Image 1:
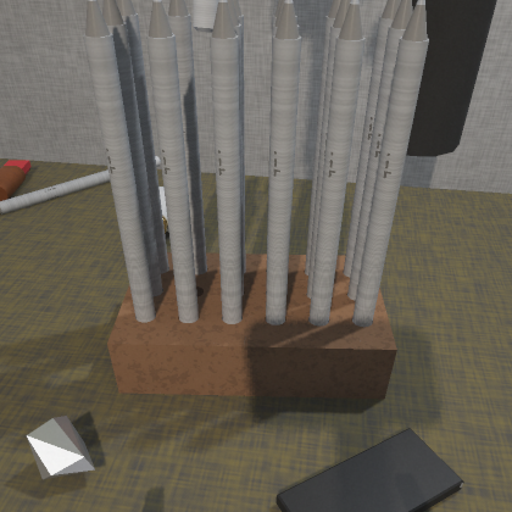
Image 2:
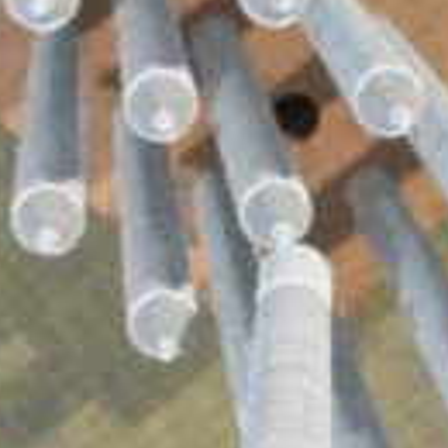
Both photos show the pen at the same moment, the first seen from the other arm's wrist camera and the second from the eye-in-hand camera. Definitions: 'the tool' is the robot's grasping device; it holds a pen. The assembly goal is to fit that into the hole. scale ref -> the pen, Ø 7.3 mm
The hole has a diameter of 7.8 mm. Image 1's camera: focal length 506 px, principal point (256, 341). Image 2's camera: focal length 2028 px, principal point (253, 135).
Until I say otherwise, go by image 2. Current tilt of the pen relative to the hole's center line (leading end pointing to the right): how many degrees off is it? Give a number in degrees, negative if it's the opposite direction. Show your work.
Leading end at (294, 275)
30 mm back along its center line: (289, 386)
If it were straight, that would be at (330, 376)
The difference has a component of 40.8 px to the left
At about 11.26 px/mm, that's 40.8 / 11.26 = 3.6 mm
Its back end leans asin(3.6 / 30) = 7° that way, so its leading end points to the right
Answer: 7
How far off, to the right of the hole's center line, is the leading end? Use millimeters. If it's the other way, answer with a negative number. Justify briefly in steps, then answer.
Leading end at (294, 275), hole at (294, 118)
Gap along the axis ≈ 88.7 mm
Pushed straight in, it lands at (231, 92)
Its miss has a component of 63.0 px to the left
Scale that way ≈ 6.85 px/mm
Offset = 63.0 / 6.85 = 9.2 mm
Answer: -9.2
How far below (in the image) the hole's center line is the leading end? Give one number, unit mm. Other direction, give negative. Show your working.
Leading end at (294, 275), hole at (294, 118)
Gap along the axis ≈ 88.7 mm
Pushed straight in, it lands at (231, 92)
Its miss has a component of 27.4 px toward the top of the picture
Scale that way ≈ 6.71 px/mm
Offset = 27.4 / 6.71 = 4.1 mm
Answer: -4.1
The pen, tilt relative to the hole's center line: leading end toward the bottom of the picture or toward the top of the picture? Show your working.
Leading end at (294, 275)
30 mm back along its center line: (289, 386)
If it were straight, that would be at (330, 376)
The difference has a component of 9.3 px toward the bottom of the picture
At about 10.69 px/mm, that's 9.3 / 10.69 = 0.9 mm
Its back end leans asin(0.9 / 30) = 2° that way, so its leading end points toward the top of the picture
Answer: up
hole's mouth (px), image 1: (193, 291)
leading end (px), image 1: (205, 31)
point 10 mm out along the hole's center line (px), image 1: (192, 270)
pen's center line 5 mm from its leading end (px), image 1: (206, 10)
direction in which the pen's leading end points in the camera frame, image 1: [-0.08, 0.82, 0.57]
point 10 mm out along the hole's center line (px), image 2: (301, 134)
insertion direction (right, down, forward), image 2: [-0.08, -0.23, 0.97]
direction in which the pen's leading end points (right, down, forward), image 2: [0.04, -0.26, 0.96]
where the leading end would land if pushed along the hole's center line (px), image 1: (218, 287)
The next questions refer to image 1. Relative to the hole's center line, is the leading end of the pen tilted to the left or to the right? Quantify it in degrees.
left, 5°
